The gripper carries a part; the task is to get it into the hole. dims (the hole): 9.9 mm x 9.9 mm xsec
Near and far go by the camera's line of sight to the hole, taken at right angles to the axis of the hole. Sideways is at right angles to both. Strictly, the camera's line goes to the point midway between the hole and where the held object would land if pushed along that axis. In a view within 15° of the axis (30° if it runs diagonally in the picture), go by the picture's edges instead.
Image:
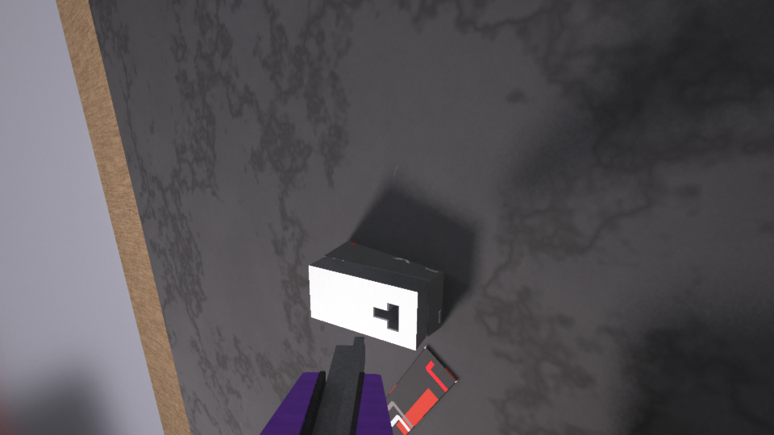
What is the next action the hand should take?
Swing the part's rear end 20 degrees up in the image and 17 degrees away from the camera, pivoting on its tip. Then guide it straight in.
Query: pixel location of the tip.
(350,348)
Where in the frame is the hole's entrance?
(385,315)
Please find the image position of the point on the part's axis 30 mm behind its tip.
(335,423)
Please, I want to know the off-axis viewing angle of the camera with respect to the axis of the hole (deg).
41 degrees
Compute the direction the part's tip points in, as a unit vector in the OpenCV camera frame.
[0.04, -0.29, 0.96]
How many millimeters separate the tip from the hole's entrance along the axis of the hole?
22.8 mm
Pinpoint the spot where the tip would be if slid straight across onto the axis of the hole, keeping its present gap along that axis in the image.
(351,348)
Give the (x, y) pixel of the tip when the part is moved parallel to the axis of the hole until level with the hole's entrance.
(385,315)
